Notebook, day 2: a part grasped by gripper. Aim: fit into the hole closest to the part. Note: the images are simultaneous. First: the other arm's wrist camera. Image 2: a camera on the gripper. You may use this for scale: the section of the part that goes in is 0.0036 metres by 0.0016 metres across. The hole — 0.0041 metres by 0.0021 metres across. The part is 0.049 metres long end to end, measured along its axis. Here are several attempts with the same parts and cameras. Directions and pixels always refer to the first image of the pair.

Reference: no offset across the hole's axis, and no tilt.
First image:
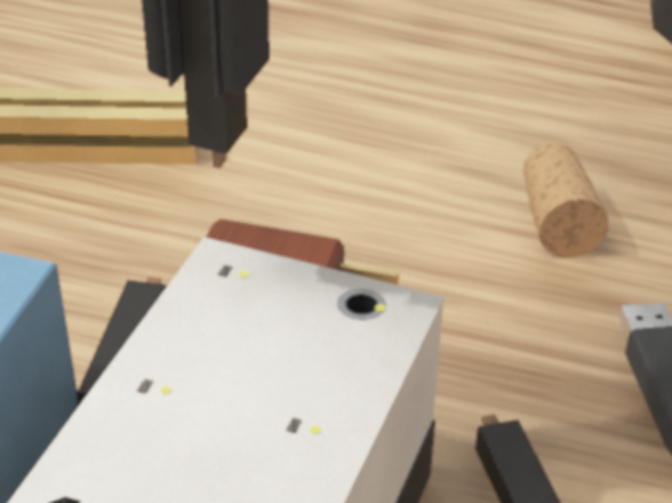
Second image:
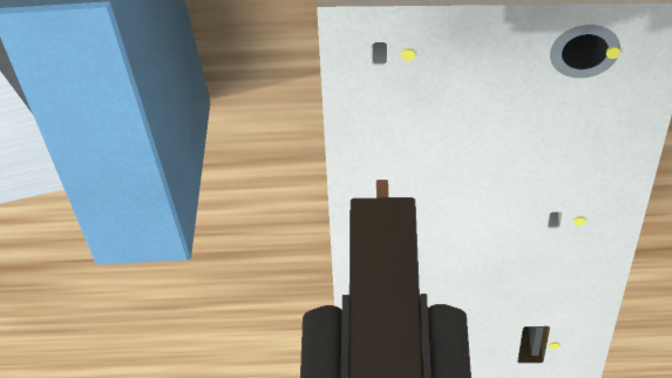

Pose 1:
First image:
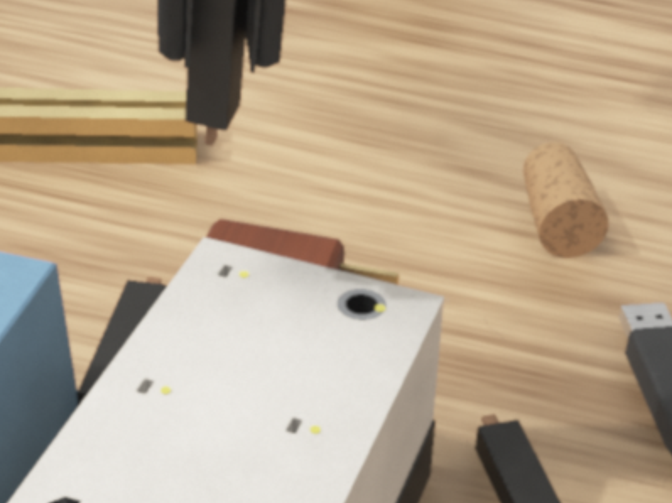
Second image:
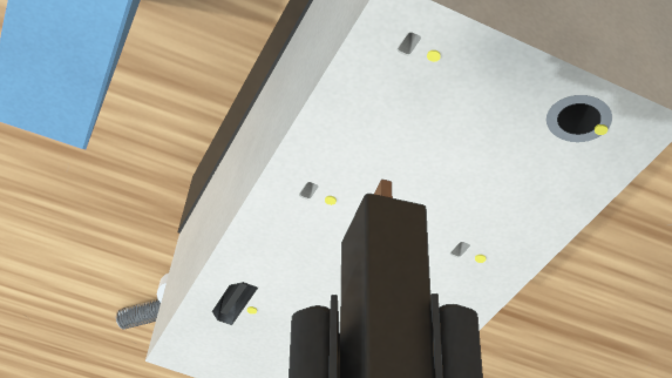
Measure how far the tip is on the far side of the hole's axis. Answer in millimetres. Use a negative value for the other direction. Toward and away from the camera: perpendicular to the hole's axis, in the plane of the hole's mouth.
+1.3
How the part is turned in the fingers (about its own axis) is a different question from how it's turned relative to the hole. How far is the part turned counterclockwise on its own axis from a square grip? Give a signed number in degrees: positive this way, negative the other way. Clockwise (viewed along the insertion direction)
-18.7
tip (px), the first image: (211,140)
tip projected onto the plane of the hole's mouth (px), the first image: (218,266)
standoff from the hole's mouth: 29.8 mm

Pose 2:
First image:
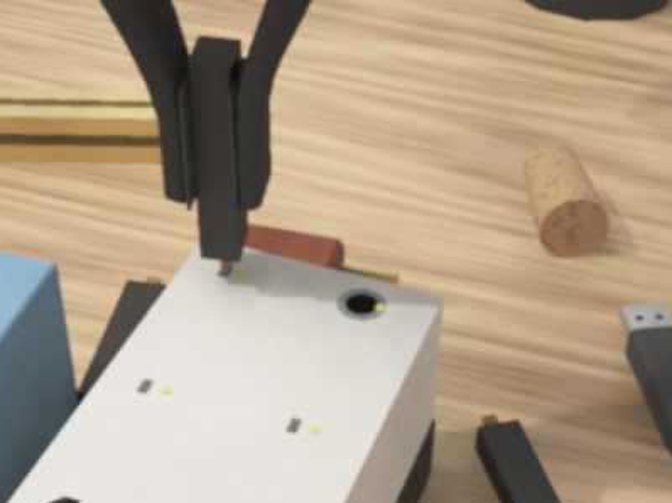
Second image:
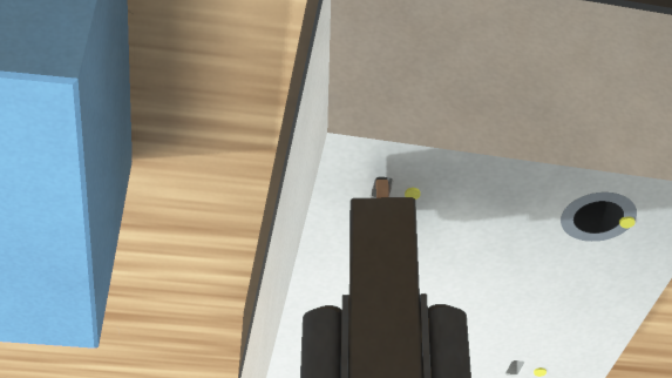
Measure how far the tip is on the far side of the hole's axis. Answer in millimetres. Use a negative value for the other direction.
+0.2
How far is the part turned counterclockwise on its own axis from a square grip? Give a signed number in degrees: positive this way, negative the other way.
0.0
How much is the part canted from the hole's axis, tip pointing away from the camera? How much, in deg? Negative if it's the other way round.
0.0
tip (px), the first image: (226,269)
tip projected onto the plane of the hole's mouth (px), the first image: (226,269)
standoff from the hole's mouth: 0.2 mm

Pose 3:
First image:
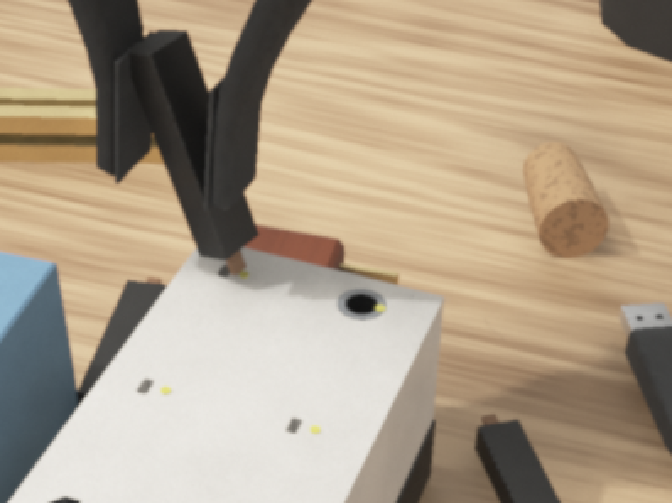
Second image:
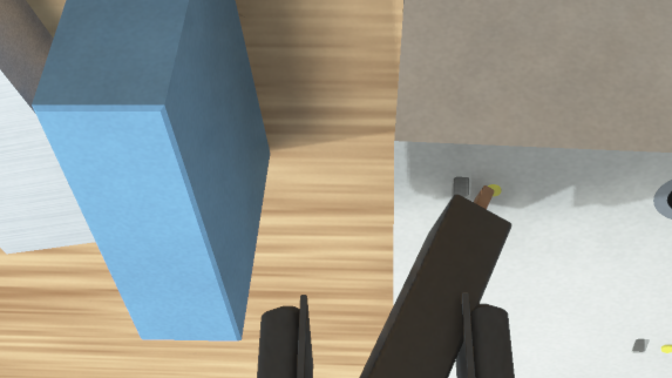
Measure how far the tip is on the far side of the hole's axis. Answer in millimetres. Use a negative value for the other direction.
-1.3
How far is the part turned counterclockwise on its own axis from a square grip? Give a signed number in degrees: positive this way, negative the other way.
-18.7
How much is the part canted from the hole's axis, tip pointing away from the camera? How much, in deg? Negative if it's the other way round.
-10.3
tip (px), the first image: (238,271)
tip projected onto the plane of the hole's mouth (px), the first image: (239,274)
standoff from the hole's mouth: 0.8 mm

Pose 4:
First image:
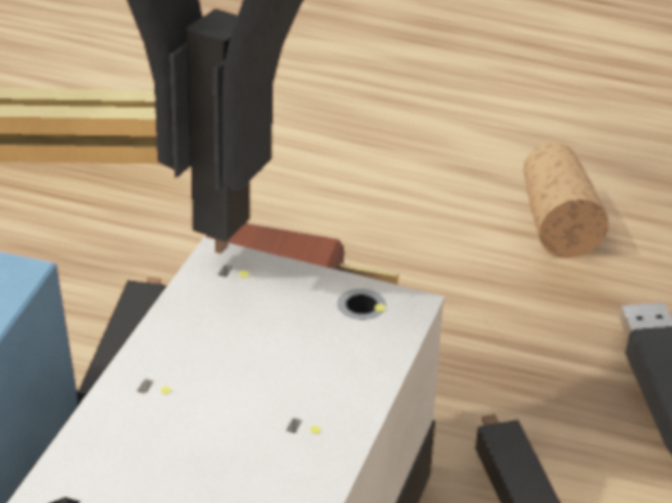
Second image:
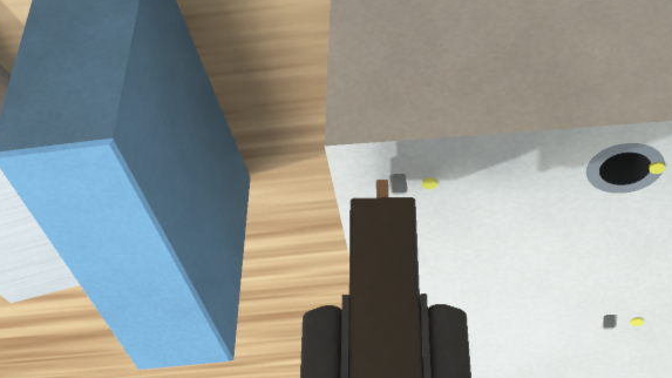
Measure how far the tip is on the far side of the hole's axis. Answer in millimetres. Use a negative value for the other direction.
+3.4
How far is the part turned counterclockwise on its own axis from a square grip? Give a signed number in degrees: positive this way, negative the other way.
0.0
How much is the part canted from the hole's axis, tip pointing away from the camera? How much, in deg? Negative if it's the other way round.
-2.2
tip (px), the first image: (221,249)
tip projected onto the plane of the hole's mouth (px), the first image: (222,260)
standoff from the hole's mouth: 2.8 mm

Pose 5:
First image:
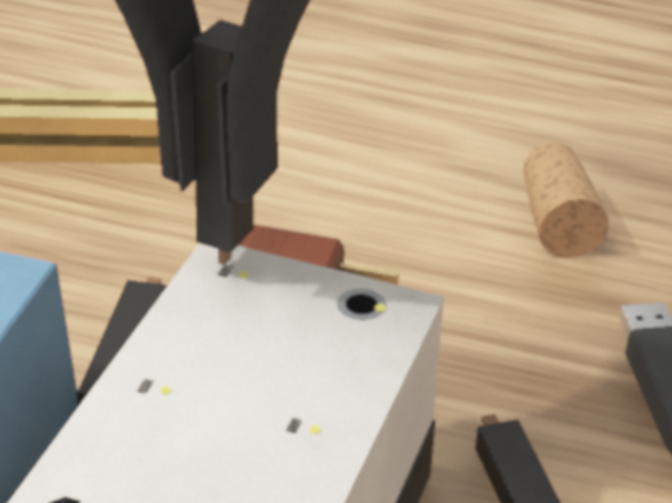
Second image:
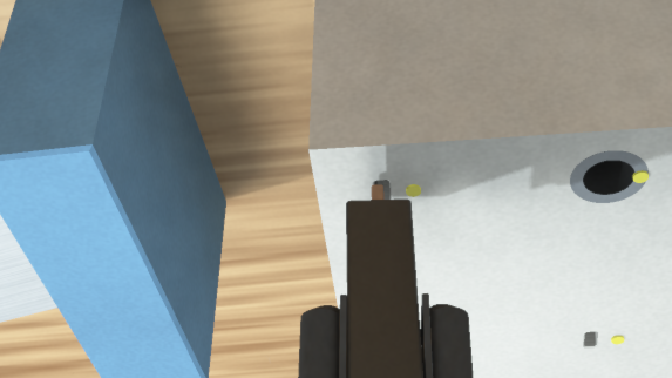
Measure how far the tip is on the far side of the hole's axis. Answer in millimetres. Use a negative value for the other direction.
+1.4
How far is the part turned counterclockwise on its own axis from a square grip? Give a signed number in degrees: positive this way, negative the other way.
0.0
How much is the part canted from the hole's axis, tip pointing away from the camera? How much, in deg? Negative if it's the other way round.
-2.5
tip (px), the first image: (225,260)
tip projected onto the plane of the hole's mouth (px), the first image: (225,266)
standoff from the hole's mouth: 1.5 mm
